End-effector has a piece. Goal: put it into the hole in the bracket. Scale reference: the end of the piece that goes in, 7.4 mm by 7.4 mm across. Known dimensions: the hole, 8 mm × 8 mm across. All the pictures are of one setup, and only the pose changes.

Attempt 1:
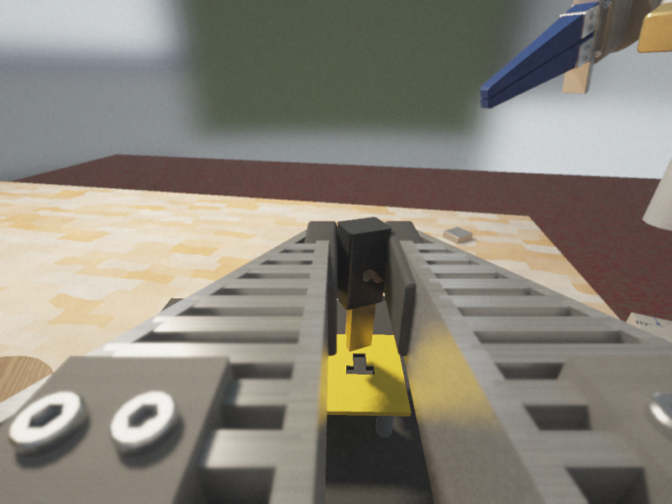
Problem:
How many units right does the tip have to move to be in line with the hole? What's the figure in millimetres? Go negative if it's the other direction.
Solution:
2

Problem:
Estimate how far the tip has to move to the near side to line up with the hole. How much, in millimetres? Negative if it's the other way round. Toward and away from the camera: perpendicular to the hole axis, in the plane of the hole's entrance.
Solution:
2

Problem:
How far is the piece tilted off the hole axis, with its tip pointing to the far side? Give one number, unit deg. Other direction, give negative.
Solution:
-1.3

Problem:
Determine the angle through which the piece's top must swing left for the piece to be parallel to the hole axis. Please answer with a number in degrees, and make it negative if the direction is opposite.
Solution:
1.9

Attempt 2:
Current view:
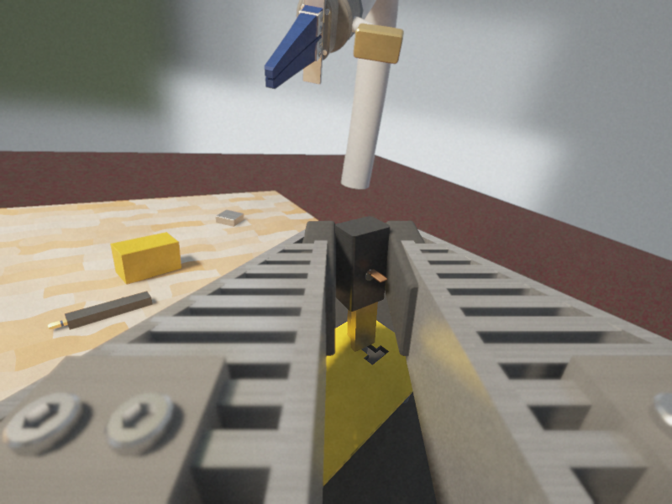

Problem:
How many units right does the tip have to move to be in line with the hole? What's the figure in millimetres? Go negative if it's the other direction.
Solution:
4

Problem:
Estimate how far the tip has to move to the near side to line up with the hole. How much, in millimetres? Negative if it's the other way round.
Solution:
2

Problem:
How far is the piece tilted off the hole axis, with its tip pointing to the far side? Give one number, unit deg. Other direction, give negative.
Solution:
2.6

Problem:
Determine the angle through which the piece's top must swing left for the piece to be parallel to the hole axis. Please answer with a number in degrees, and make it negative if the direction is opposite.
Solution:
-8.0

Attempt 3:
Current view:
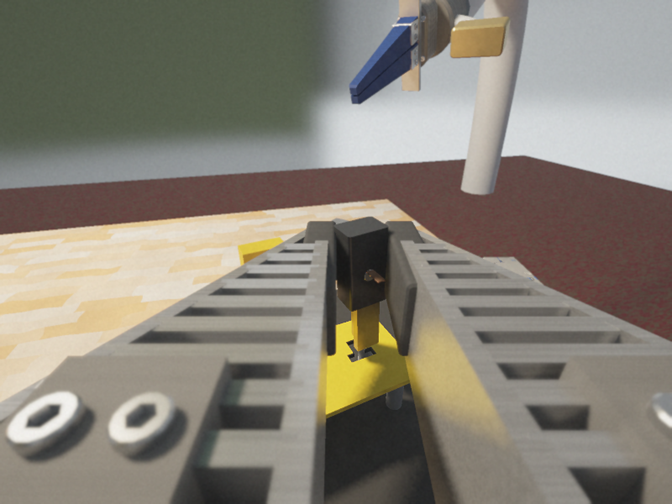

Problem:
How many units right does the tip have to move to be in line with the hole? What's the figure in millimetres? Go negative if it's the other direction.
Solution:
-1

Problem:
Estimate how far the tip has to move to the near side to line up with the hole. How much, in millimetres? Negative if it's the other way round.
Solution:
0

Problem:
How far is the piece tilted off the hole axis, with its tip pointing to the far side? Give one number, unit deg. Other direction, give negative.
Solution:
1.4

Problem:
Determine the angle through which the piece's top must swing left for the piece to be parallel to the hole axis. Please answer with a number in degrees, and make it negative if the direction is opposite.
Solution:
-2.3

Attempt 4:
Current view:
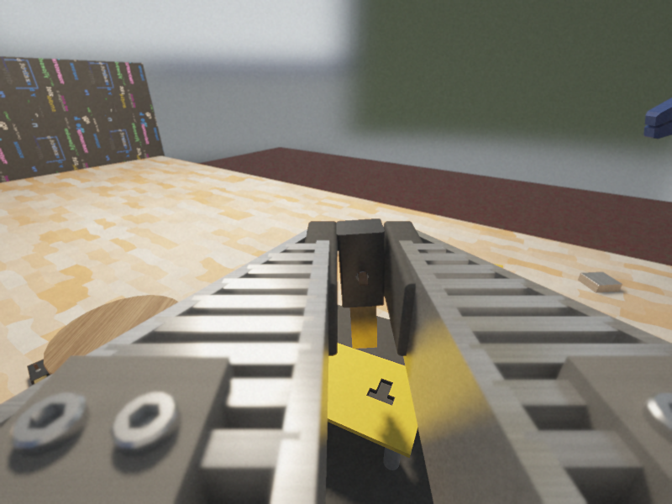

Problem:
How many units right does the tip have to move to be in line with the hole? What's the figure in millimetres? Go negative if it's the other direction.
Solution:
7

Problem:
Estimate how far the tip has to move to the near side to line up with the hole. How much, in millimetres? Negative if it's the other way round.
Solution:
3

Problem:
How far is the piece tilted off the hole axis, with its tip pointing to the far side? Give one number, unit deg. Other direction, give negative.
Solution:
1.8

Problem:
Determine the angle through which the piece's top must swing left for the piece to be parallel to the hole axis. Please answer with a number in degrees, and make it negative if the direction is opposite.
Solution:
-3.9

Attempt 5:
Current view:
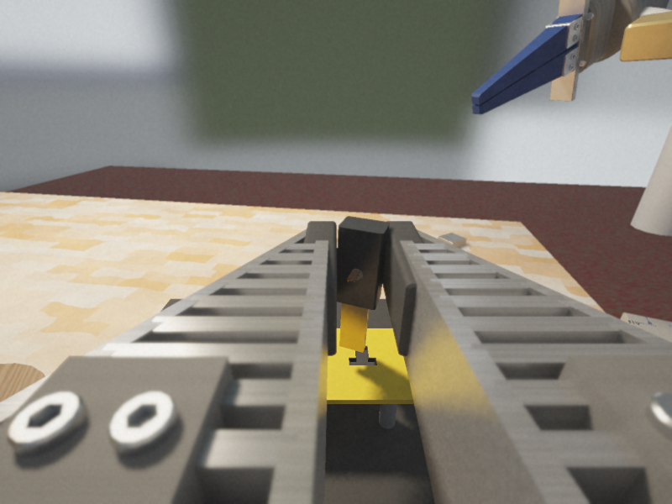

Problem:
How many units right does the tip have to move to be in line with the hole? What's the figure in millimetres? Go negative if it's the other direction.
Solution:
2

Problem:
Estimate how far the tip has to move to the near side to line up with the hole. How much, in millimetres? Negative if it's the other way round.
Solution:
-1

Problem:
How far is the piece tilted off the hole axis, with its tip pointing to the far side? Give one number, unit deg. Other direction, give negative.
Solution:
-0.3

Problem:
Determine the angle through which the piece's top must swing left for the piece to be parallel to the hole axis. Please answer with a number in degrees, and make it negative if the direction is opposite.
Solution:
2.2

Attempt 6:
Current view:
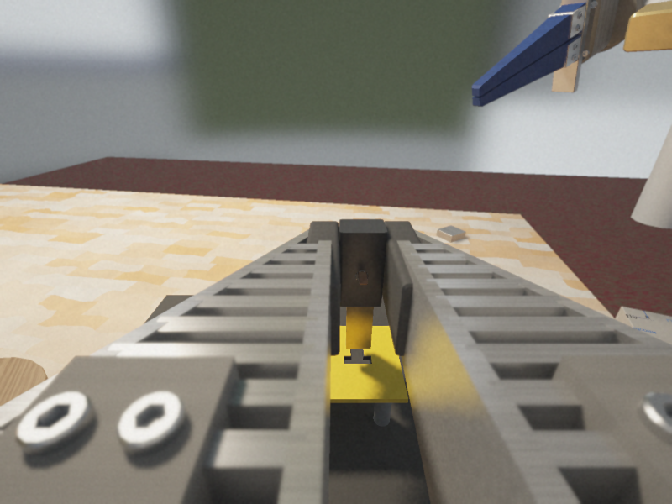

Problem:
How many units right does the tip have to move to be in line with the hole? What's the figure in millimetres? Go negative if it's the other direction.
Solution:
0

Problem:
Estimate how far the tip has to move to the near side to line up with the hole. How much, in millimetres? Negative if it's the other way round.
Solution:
0

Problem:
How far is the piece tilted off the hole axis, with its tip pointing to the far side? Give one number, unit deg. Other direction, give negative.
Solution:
0.0

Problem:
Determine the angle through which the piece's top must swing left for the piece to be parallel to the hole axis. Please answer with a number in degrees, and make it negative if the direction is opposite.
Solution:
0.0

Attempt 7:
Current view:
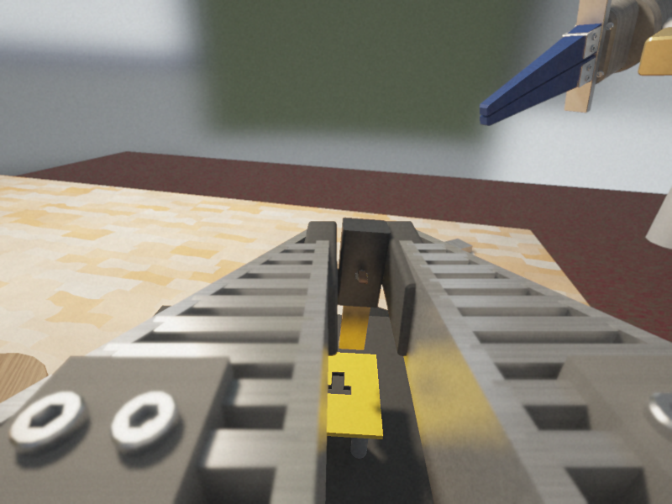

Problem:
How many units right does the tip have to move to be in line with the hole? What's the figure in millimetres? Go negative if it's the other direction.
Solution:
-3

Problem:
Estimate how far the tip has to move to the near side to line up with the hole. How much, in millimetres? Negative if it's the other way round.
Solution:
4

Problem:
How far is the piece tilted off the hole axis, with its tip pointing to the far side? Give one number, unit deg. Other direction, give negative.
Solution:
-0.7

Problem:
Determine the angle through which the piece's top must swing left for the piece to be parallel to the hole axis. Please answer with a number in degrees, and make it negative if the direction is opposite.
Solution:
2.8

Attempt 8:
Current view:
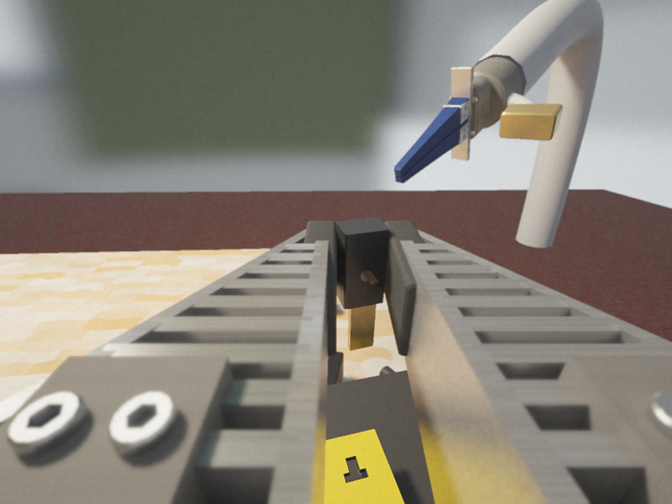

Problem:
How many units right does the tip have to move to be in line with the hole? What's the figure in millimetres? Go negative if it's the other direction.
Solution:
1

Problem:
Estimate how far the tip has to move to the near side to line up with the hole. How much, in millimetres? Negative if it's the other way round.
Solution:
4

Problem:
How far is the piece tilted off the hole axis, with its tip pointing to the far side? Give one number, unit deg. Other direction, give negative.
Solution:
3.6

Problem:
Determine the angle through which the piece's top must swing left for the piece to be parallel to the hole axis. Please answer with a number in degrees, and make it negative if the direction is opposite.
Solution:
-0.4
